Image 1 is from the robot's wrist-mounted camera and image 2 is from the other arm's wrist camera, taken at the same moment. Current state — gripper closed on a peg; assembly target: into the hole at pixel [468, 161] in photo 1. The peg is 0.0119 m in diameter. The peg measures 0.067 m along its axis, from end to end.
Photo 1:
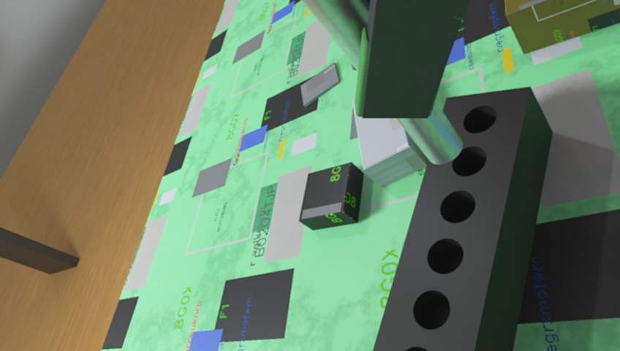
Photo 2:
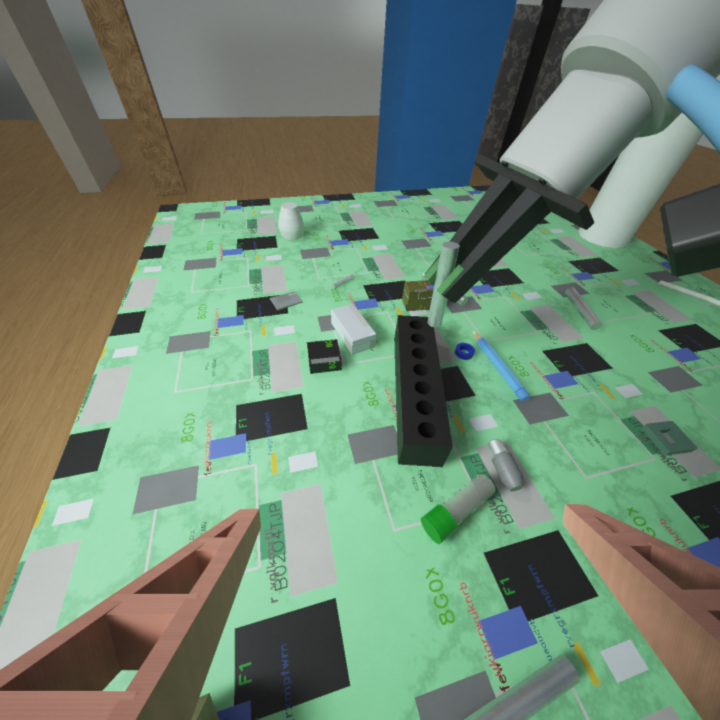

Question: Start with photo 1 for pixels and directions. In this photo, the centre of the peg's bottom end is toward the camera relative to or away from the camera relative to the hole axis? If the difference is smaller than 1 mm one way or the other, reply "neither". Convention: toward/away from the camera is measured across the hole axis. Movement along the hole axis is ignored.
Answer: toward
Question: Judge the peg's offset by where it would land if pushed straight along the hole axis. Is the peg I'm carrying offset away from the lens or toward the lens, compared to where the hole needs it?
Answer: It's offset toward the lens.
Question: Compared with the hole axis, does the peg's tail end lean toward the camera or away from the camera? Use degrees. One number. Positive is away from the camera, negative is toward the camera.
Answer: 4
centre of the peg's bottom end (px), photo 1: (444, 149)
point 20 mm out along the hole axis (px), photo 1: (447, 133)
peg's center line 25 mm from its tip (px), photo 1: (407, 98)
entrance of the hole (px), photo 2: (417, 338)
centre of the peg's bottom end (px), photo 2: (434, 322)
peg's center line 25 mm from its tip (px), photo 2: (440, 297)
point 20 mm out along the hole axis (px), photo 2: (421, 322)
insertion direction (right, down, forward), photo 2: [-0.03, 0.68, 0.73]
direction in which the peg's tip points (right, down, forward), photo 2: [-0.01, 0.73, 0.68]
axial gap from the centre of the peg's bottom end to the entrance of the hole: 32 mm
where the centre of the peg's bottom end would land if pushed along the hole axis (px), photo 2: (427, 349)
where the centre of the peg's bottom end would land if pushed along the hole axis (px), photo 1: (481, 194)
